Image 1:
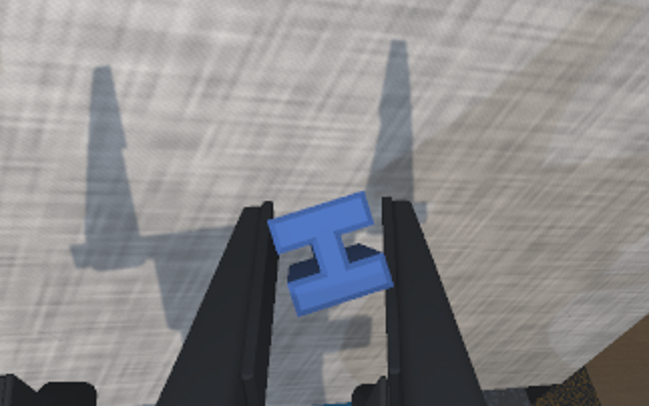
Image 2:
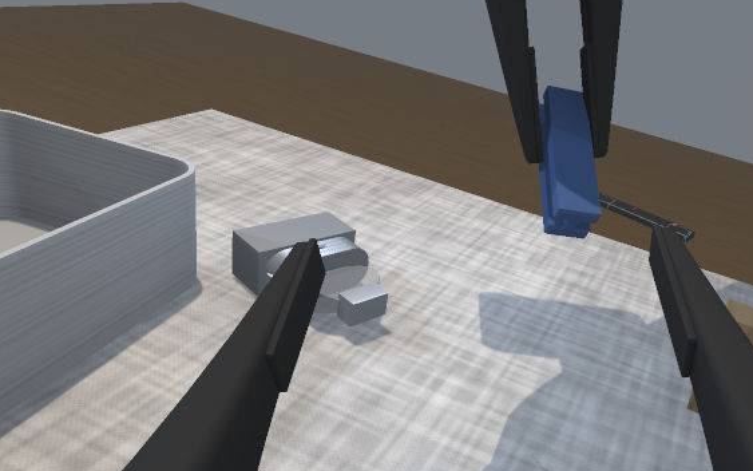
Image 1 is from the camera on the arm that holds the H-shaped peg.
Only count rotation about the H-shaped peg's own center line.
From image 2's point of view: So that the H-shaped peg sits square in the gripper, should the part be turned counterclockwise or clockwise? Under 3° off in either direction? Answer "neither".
counterclockwise
